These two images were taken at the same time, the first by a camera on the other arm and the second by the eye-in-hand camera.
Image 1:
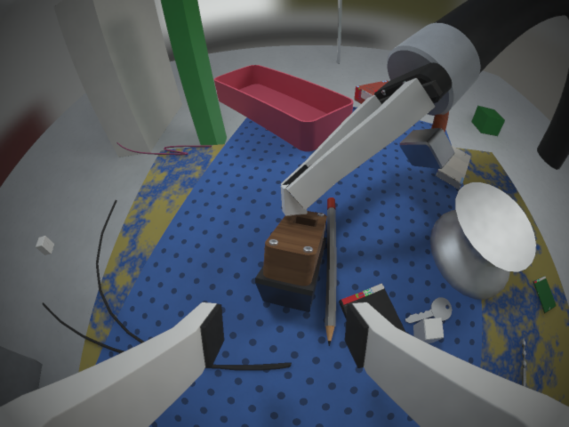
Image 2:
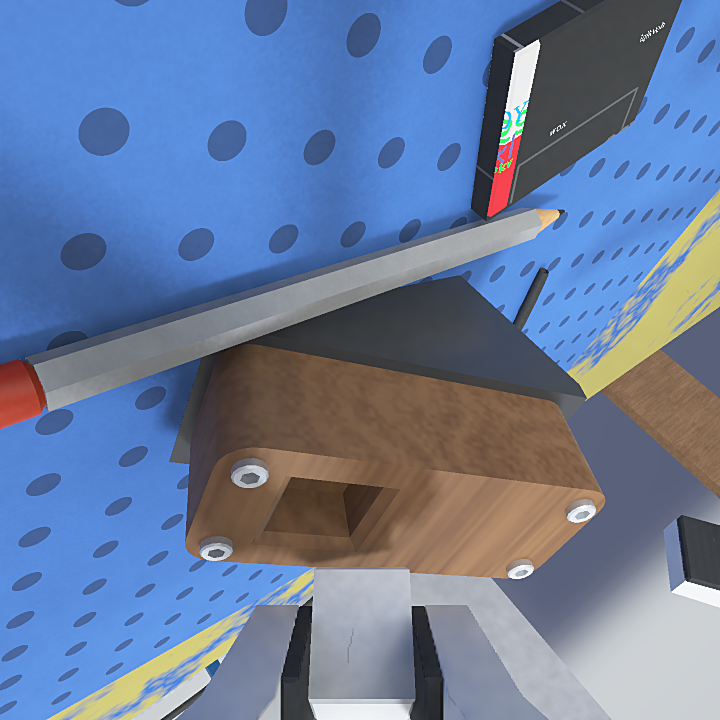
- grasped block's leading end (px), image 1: [294, 212]
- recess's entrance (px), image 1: [304, 219]
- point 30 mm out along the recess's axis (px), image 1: [309, 183]
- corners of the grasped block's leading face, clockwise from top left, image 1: [283, 211], [301, 209], [306, 214], [286, 216]
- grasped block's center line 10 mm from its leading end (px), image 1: [293, 199]
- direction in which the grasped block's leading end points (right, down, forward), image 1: [0.06, 0.97, 0.23]
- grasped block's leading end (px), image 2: [361, 582]
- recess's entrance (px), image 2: [324, 517]
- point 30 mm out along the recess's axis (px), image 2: [347, 700]
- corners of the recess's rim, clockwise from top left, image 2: [293, 484], [386, 494], [351, 546], [263, 539]
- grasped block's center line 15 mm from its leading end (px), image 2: [361, 673]
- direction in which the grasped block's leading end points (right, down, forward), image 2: [0.00, -0.79, 0.62]
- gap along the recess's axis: 7.7 mm
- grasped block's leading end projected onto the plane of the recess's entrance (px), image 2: [355, 543]
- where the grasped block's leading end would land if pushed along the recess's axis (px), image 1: [293, 222]
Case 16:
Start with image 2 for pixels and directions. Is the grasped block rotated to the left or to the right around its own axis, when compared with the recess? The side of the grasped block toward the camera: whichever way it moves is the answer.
left
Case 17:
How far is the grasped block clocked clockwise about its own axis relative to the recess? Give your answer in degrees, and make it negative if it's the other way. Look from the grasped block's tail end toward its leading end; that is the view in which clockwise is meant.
-23
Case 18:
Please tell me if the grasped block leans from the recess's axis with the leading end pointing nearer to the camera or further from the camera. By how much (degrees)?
8° nearer
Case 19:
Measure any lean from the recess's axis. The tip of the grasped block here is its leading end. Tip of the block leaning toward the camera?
Yes
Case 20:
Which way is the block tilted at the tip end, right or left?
Right
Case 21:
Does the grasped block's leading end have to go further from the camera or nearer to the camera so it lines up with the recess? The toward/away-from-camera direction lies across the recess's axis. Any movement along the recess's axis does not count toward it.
nearer
